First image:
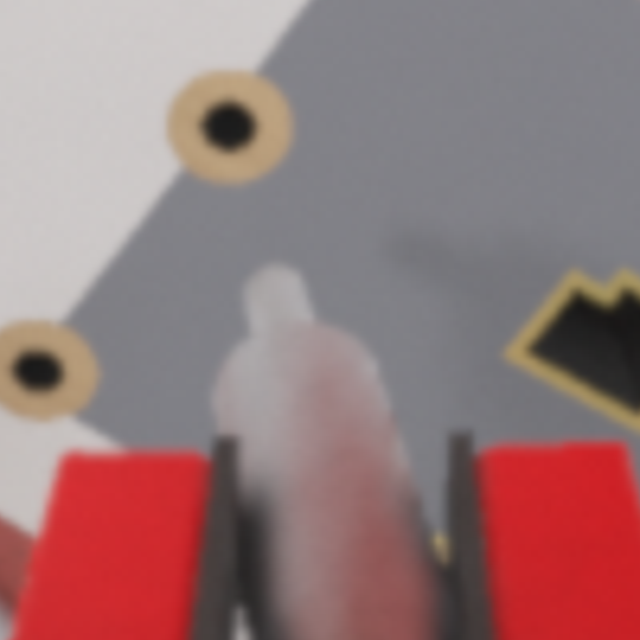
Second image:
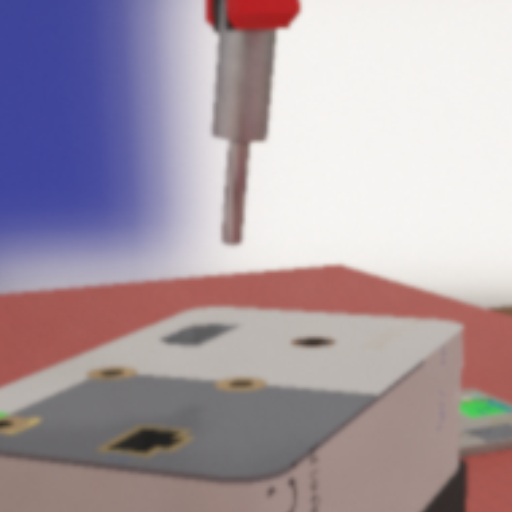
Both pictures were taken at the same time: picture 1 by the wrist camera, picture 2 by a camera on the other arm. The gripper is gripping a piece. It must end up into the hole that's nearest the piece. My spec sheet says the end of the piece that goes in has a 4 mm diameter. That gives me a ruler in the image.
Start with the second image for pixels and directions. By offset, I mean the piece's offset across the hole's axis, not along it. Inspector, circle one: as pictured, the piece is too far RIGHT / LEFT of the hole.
Left
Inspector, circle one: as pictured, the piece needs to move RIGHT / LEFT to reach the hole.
Right
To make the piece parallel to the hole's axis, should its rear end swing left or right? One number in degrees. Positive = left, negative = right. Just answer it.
+6
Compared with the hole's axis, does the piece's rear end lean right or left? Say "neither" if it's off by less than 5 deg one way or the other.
right
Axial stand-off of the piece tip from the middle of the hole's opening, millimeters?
26.2 mm
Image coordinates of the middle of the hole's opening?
[241, 384]
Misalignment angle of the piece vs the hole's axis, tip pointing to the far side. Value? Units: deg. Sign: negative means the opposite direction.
+5
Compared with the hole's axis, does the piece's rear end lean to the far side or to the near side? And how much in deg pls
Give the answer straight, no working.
near side, 5 deg
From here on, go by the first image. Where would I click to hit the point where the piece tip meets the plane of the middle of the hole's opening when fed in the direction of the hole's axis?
[283, 145]
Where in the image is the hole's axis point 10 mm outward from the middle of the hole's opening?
[222, 175]
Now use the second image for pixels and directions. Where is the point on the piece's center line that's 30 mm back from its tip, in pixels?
[245, 61]
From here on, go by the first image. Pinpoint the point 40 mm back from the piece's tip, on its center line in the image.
[338, 567]
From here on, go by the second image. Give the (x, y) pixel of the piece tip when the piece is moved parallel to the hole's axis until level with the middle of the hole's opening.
[236, 390]
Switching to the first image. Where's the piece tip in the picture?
[274, 290]
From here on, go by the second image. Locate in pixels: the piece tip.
[231, 244]
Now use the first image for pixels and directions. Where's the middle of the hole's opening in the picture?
[228, 126]
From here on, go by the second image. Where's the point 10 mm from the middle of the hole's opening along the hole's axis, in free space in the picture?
[239, 330]
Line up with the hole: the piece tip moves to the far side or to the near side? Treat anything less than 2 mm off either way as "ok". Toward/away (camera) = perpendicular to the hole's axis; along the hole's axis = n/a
far side
